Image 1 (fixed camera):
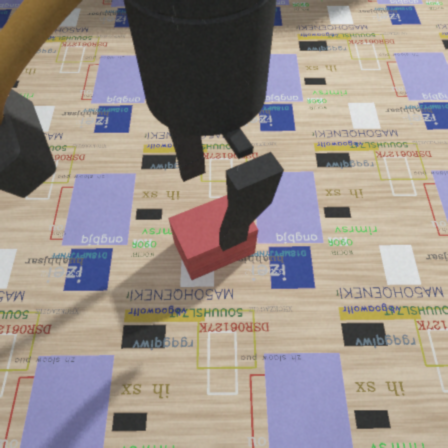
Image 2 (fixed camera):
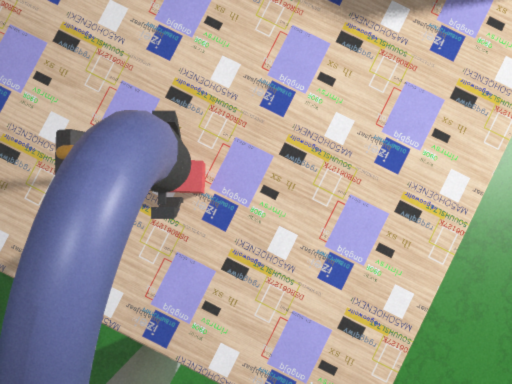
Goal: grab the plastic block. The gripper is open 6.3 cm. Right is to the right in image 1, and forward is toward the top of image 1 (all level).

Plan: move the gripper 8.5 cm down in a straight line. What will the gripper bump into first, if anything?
The table
